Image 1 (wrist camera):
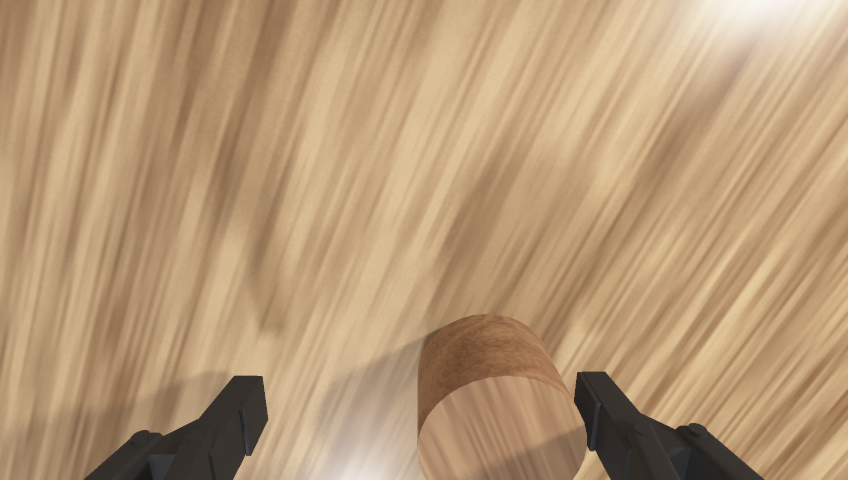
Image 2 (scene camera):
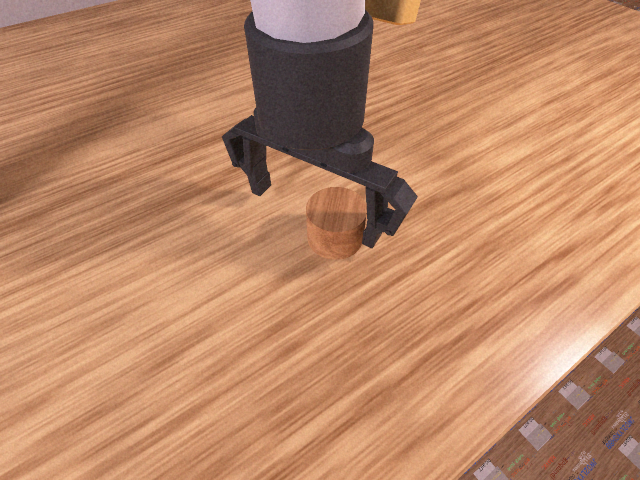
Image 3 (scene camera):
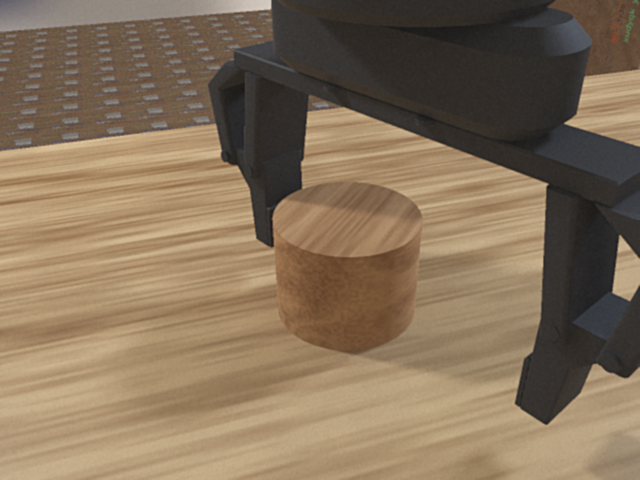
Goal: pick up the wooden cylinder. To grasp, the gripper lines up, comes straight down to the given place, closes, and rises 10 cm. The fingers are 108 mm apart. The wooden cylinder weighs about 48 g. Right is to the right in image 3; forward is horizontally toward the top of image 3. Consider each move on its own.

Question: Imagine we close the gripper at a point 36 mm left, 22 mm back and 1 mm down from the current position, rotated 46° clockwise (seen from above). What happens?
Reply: A finger hits the wooden cylinder on the way in.

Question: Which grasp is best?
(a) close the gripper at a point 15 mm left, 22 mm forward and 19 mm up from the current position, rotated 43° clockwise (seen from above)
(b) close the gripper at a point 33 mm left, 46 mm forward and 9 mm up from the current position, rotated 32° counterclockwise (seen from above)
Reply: (a)

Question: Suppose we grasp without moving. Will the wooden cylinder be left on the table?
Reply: No.

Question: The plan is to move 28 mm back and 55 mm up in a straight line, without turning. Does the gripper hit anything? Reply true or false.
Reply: true

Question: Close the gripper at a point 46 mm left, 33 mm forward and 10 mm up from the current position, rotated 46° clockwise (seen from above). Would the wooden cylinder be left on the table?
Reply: Yes.

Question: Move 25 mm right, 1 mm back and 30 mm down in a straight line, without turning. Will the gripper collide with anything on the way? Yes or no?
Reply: Yes

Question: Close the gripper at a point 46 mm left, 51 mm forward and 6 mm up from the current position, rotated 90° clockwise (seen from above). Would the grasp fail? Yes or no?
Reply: Yes

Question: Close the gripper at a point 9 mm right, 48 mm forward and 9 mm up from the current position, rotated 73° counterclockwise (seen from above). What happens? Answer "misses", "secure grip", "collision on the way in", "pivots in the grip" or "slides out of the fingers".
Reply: collision on the way in

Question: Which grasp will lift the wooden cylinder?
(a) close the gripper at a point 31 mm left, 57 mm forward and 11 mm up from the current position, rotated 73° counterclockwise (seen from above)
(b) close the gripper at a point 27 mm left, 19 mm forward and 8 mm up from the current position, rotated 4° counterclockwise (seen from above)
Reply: (b)

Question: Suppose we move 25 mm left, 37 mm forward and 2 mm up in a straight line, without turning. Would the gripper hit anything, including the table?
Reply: No

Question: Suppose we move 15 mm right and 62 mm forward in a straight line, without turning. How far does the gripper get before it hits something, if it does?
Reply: All the way
